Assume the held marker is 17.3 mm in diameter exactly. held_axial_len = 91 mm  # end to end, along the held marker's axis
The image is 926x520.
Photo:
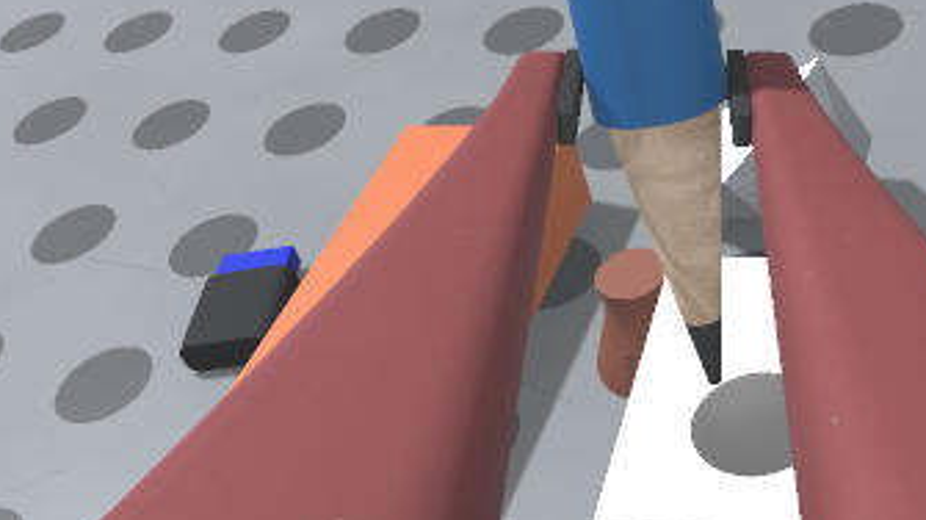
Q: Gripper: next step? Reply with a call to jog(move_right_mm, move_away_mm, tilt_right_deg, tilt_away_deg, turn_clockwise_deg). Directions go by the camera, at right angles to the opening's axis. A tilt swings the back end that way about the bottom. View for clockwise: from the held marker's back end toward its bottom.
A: jog(4.1, -2.6, -3, -16, 0)
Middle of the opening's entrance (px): (757, 422)
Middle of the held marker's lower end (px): (715, 381)
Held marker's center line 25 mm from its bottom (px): (682, 214)
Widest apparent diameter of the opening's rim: 136 px
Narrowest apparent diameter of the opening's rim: 102 px
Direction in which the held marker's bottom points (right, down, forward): [0.21, 0.90, 0.38]
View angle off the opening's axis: 42°
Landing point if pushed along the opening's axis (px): (724, 416)
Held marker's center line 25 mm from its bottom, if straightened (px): (678, 244)
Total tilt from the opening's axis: 16°
